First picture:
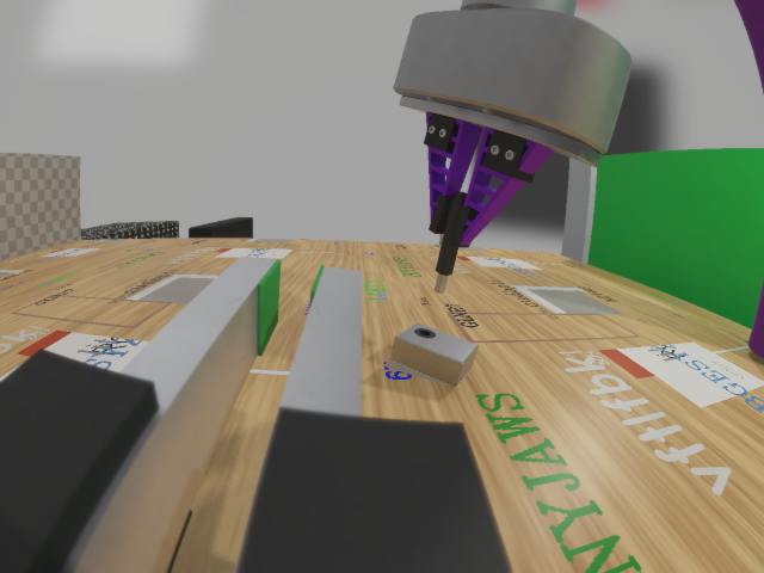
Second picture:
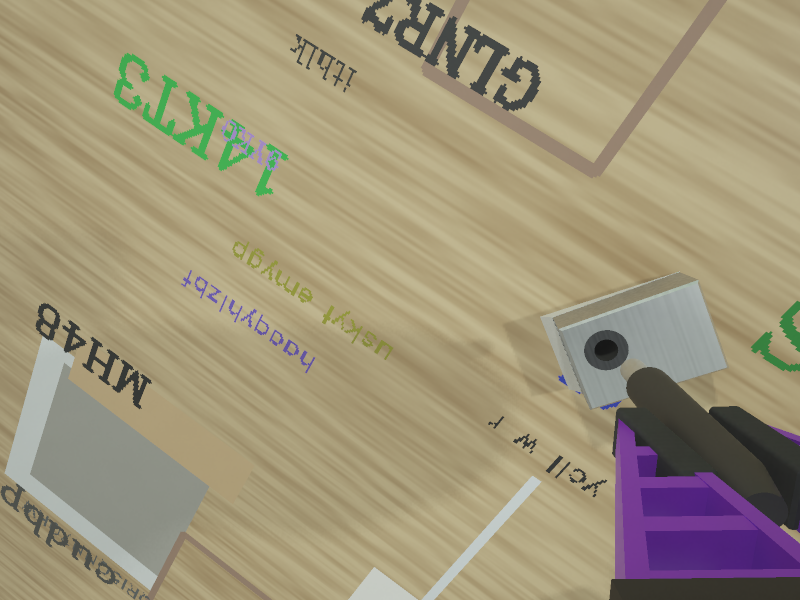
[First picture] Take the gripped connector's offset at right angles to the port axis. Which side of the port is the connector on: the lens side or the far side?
the far side
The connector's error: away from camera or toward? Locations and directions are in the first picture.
Away from the camera.
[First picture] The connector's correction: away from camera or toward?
Toward the camera.
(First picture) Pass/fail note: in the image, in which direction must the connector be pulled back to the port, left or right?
Left
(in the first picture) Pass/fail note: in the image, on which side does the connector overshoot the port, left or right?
Right
